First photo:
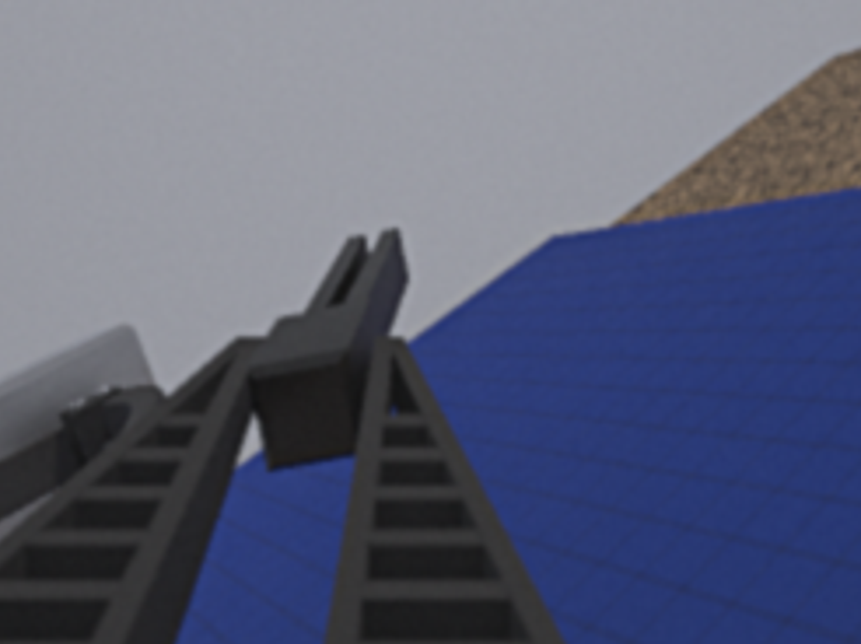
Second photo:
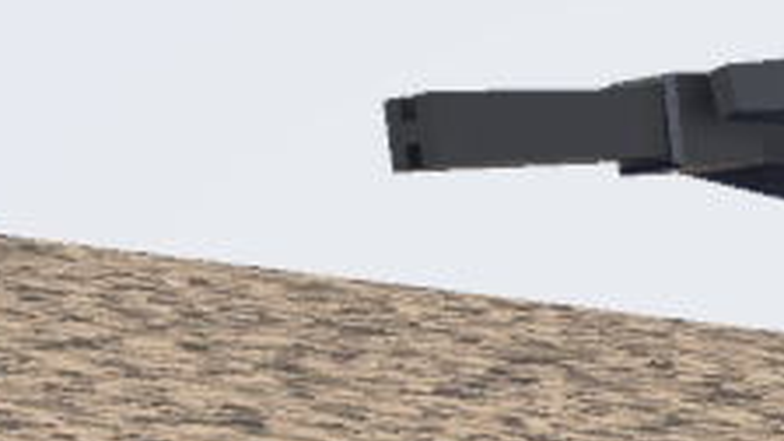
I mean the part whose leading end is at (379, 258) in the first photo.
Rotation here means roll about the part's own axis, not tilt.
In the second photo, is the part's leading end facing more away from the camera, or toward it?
Toward
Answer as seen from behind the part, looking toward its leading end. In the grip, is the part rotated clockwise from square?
No
